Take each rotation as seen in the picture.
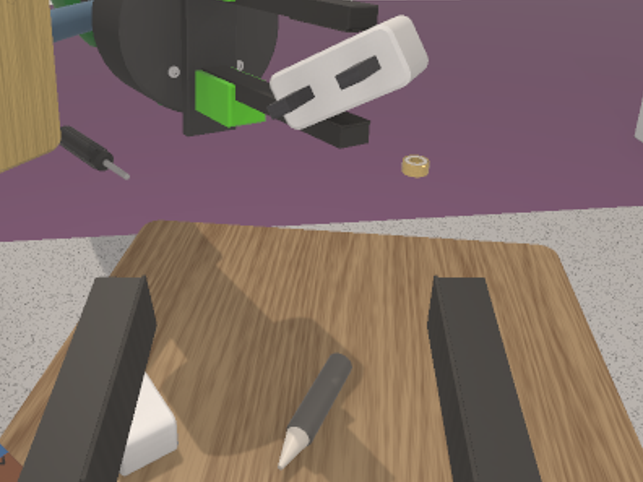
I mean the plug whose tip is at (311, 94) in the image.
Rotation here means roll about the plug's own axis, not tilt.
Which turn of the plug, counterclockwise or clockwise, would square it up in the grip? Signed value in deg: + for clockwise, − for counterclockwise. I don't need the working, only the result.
30

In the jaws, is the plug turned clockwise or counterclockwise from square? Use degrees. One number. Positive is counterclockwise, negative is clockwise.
30
